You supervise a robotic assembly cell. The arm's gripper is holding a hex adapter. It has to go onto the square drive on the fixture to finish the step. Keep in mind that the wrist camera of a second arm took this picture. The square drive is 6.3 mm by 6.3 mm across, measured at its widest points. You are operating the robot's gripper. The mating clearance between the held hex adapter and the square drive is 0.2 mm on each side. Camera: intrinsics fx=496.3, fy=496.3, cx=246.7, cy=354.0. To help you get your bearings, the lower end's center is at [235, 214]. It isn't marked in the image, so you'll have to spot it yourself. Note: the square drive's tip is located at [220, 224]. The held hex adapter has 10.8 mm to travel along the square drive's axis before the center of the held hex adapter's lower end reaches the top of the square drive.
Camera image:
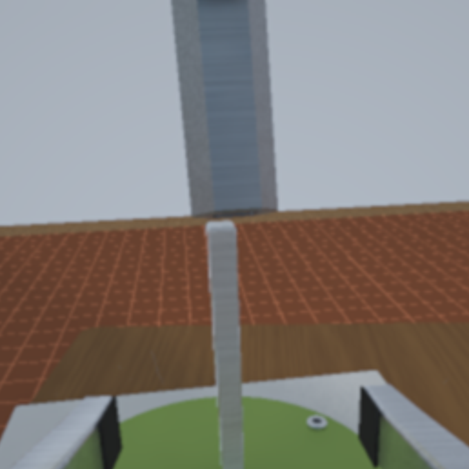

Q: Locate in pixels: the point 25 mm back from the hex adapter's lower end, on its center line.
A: [221, 31]
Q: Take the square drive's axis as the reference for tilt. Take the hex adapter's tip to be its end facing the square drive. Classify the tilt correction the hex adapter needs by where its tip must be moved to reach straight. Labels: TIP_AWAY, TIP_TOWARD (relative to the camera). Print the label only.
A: TIP_AWAY
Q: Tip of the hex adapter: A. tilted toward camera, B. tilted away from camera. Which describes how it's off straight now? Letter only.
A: A
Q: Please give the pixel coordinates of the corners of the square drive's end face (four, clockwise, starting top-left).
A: [208, 221], [230, 220], [233, 226], [210, 227]
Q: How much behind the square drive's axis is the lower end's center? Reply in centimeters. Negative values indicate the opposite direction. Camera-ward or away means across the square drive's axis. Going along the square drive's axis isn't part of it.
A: -3.8
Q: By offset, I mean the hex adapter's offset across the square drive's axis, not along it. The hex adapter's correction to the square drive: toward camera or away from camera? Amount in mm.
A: Away from camera, 38 mm.
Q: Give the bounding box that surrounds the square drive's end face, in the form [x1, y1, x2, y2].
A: [208, 220, 233, 227]
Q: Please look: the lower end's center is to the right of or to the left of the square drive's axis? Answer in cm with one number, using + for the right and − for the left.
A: 0.3
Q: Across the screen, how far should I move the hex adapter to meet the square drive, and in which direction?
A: 3 mm to the left
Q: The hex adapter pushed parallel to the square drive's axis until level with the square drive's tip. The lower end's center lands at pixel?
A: [237, 282]
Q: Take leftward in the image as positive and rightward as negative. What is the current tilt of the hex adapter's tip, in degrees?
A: -2.3°
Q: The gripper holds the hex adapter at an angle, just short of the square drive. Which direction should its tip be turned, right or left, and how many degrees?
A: Left, 2.3 degrees
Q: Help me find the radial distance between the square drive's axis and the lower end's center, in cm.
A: 3.8 cm
